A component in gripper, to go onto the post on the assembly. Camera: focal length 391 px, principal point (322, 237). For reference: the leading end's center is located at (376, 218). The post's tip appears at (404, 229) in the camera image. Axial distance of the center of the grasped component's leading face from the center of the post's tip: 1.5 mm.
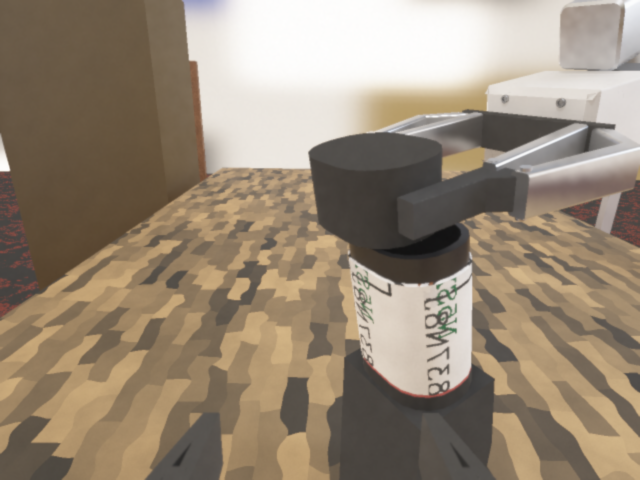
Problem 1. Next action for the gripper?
Swing the component's back end 2 degrees further from the camera, pivoting on its leading end. Shift the component 1.3 cm to the right and 1.3 cm nearer to the camera. Then guide it straight on.
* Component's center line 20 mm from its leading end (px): (373, 179)
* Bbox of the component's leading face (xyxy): [318, 194, 441, 249]
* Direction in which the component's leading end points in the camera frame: [0.13, 0.88, 0.46]
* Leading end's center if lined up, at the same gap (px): (404, 226)
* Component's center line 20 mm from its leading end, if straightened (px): (372, 179)
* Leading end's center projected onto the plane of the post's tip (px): (376, 221)
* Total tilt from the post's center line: 3 degrees
